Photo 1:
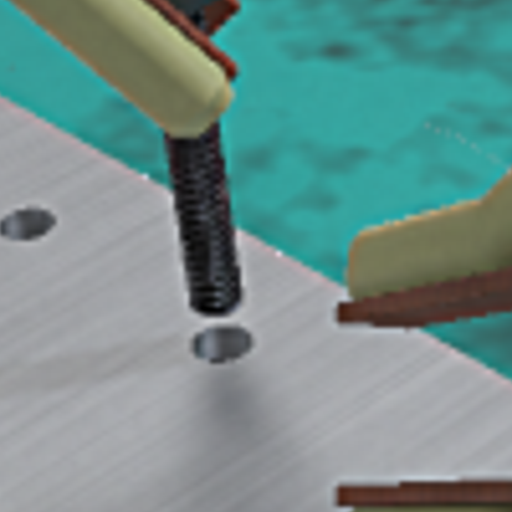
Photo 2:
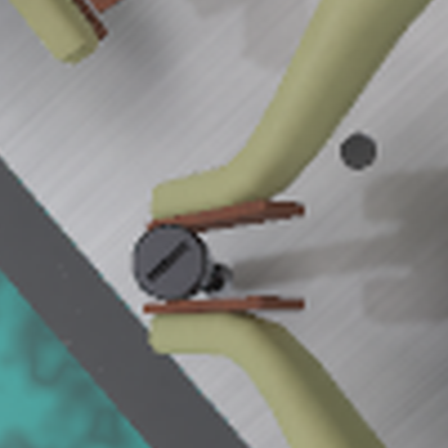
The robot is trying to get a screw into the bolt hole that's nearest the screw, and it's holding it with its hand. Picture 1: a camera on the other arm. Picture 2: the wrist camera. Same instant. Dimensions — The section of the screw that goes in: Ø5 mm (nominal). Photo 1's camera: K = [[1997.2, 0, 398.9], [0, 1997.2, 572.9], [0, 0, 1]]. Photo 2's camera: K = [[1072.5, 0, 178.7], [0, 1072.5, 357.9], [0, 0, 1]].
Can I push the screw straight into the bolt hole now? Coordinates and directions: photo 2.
Yes. It's lined up and straight, so slide it straight in.
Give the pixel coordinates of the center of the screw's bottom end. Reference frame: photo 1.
(217, 303)
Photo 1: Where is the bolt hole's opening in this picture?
(222, 343)
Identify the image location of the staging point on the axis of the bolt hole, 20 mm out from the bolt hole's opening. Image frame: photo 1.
(194, 152)
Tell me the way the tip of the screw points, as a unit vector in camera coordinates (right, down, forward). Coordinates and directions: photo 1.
[0.06, 0.73, 0.68]
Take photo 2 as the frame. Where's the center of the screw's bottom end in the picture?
(211, 278)
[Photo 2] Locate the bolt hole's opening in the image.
(215, 279)
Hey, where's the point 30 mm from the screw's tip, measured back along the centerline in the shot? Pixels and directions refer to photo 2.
(175, 265)
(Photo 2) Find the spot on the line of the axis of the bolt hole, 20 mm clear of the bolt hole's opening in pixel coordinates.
(194, 270)
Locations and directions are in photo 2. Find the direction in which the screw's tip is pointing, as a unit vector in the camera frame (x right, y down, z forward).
[0.18, -0.02, 0.98]
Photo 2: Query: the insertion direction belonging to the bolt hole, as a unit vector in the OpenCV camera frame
[0.18, -0.01, 0.98]
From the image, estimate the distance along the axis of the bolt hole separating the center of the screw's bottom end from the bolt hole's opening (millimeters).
4.3 mm
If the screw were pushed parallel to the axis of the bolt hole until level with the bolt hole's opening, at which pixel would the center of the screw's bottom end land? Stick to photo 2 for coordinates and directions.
(215, 280)
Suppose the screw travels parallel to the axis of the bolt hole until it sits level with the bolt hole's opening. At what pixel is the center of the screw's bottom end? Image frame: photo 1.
(222, 342)
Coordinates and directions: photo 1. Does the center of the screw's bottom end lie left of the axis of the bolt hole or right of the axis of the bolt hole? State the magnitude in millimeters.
right, 0.1 mm
